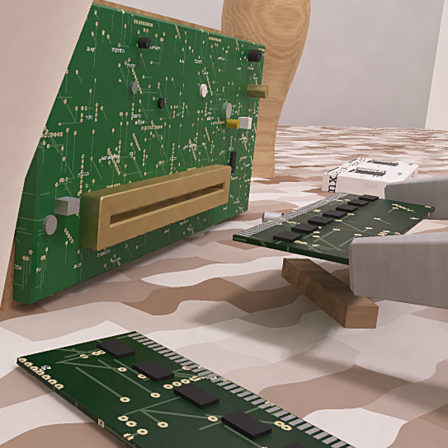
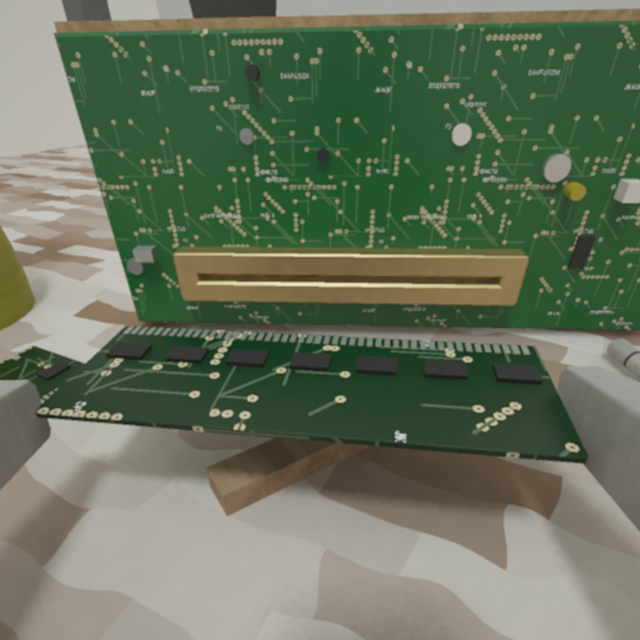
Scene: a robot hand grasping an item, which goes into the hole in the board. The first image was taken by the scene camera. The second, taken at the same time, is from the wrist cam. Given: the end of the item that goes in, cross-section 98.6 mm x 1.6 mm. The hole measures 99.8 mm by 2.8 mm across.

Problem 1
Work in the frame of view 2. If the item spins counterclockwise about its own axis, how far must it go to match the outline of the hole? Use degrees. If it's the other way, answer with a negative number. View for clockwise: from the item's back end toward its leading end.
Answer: -1
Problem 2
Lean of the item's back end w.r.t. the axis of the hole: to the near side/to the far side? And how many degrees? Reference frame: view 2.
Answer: 0 degrees
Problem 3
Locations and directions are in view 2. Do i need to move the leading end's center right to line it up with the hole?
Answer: Yes
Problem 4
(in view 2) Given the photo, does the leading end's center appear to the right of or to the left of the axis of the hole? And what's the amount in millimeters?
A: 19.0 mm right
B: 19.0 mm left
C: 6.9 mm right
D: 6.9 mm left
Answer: D
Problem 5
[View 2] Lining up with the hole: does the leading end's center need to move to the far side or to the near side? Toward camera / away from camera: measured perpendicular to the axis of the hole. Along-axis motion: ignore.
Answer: Far side
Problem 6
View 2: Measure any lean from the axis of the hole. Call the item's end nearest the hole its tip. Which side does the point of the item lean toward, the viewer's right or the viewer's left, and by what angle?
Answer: The viewer's right, 5°
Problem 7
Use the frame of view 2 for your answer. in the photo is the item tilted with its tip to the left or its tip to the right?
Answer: right
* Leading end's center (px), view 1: (295, 211)
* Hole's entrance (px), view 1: (177, 200)
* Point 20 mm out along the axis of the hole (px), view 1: (228, 209)
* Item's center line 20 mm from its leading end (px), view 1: (356, 222)
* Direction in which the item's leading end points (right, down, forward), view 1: [-0.84, -0.16, 0.52]
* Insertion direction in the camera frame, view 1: [-0.89, -0.15, 0.44]
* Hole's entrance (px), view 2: (346, 280)
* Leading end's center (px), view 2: (317, 337)
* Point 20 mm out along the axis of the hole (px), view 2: (345, 306)
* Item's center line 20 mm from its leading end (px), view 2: (301, 386)
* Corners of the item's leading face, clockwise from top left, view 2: (135, 325), (523, 344), (521, 351), (137, 331)
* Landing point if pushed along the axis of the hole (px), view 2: (325, 268)
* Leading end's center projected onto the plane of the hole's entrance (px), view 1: (171, 192)
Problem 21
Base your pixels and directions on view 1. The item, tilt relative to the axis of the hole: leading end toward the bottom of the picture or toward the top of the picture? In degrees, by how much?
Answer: 1 degree up
